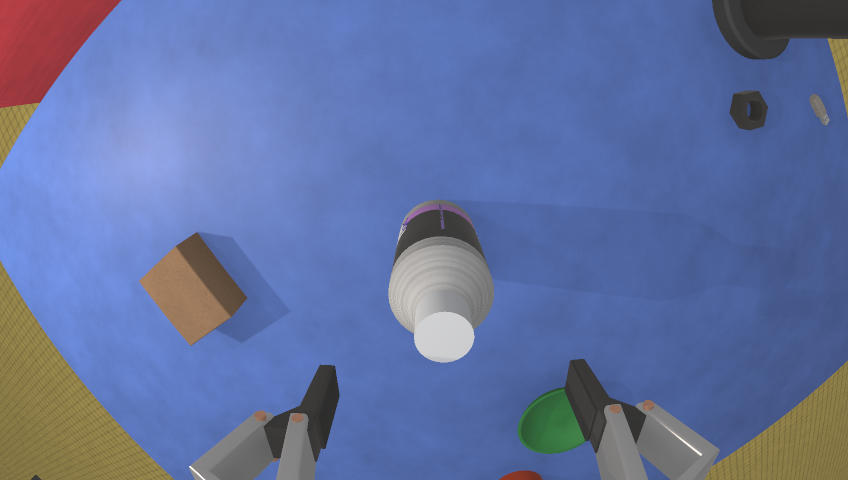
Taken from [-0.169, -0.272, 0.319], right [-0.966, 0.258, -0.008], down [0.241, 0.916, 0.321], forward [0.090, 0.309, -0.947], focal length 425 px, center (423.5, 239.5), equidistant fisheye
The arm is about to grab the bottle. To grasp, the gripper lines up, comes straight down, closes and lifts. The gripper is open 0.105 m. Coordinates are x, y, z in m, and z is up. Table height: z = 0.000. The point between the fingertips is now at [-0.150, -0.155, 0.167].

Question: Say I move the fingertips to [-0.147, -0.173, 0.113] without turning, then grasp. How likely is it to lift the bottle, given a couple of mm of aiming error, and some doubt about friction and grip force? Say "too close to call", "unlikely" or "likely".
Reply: likely

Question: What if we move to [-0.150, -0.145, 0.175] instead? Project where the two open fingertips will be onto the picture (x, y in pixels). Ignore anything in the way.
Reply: [341, 407] and [573, 401]

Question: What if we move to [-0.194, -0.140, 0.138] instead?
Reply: [438, 351] and [629, 341]

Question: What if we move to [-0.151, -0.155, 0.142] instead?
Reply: [348, 351] and [555, 346]

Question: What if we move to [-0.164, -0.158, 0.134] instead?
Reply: [372, 332] and [574, 326]

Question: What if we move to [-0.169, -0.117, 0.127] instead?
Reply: [404, 384] and [584, 376]

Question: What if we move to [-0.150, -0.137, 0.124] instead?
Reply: [362, 359] and [549, 354]

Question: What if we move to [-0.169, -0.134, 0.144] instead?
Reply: [392, 379] and [591, 370]
